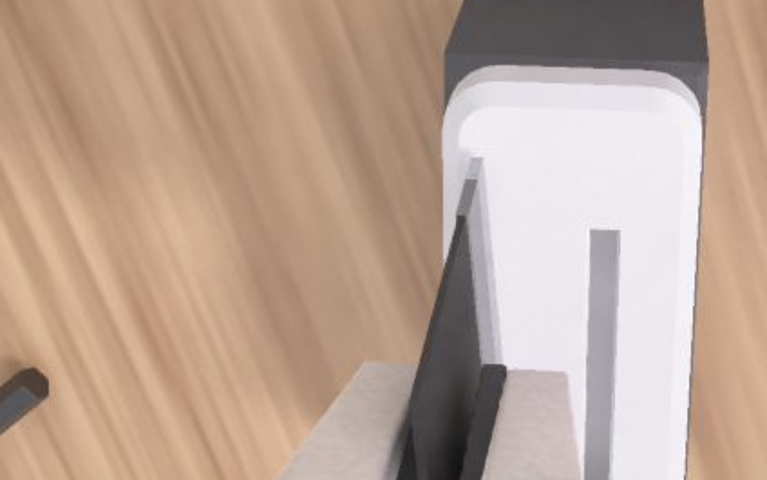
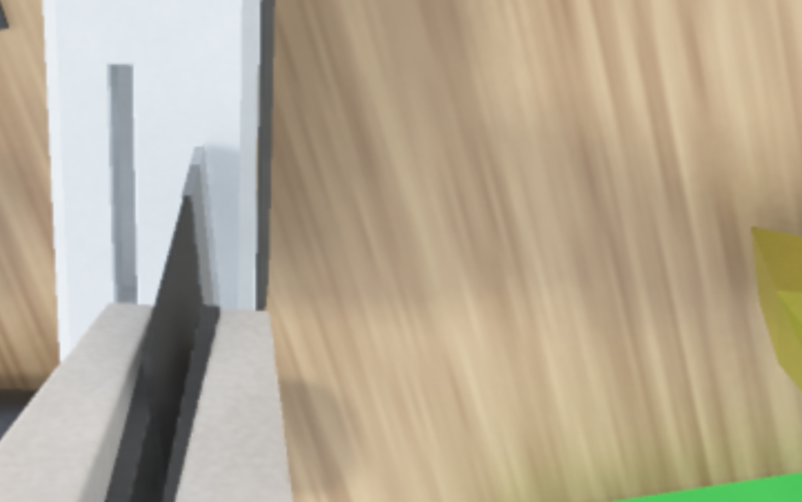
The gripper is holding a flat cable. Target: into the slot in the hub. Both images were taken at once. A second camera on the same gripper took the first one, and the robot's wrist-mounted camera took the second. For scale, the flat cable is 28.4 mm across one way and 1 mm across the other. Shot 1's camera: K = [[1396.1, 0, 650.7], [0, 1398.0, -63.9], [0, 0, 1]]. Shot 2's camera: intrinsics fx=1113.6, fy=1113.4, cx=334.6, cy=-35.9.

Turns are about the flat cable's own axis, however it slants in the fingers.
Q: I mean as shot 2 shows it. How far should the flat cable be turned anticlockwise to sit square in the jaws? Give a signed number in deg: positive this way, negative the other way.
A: -6

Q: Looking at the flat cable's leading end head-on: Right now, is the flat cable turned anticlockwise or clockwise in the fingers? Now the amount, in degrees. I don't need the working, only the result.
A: clockwise, 6°
